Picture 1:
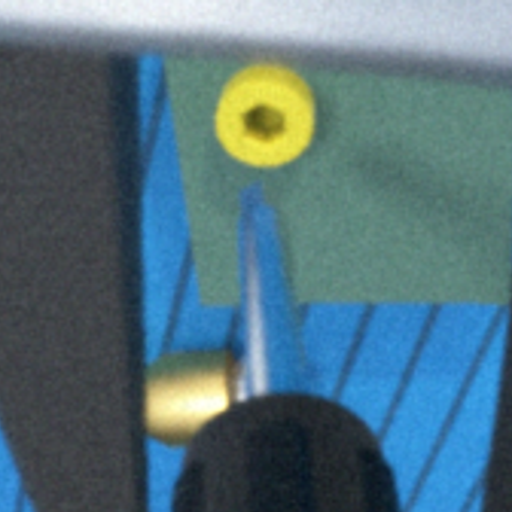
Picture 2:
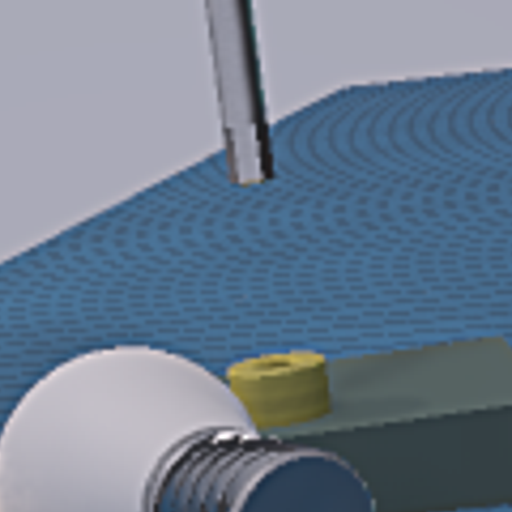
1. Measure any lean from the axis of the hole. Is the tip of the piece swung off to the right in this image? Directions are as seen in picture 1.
No.

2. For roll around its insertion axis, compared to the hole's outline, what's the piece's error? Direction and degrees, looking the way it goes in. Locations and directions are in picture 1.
Clockwise 7°

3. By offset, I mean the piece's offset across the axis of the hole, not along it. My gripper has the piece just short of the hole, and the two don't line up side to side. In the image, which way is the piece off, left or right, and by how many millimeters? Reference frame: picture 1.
Right, 1.6 mm

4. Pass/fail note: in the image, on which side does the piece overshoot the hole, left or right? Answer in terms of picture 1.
Right

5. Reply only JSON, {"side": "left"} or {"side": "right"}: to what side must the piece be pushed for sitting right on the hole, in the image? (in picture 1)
{"side": "left"}
